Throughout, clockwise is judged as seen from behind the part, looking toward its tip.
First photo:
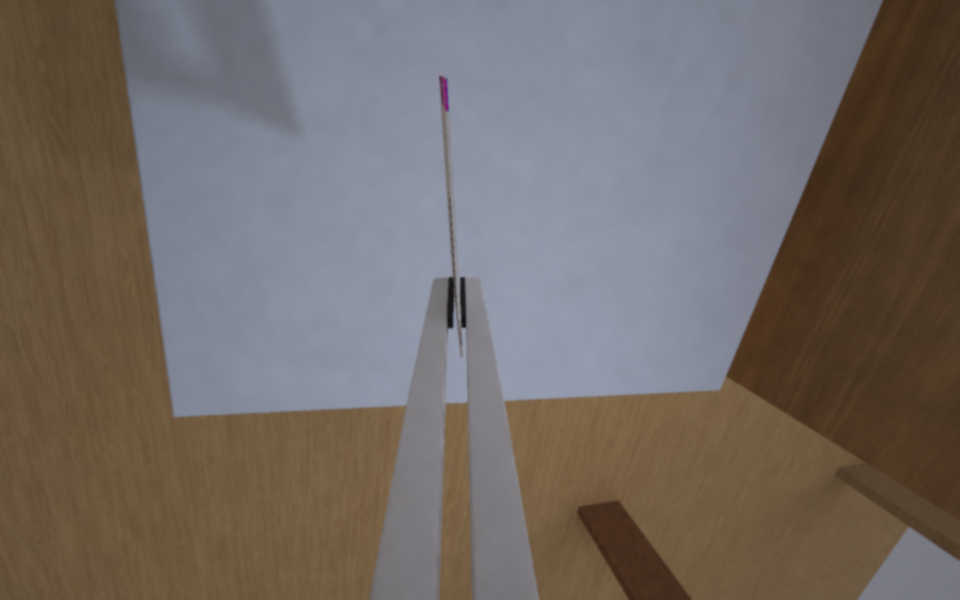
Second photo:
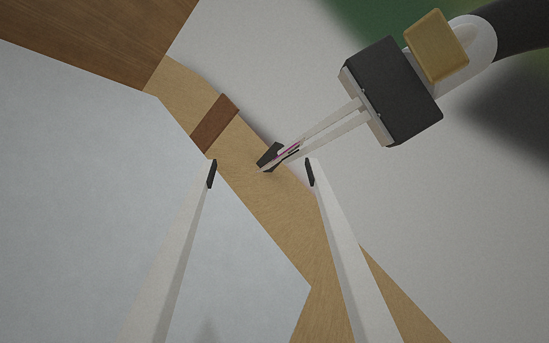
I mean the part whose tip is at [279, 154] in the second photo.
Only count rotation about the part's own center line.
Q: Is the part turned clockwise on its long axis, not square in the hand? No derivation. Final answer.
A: yes
